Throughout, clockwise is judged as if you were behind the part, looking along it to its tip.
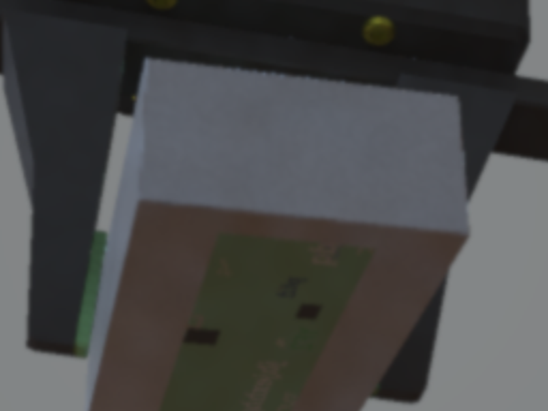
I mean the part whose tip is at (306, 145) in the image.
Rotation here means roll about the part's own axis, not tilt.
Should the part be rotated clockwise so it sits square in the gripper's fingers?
no
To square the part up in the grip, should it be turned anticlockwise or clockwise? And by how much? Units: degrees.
anticlockwise, 5 degrees
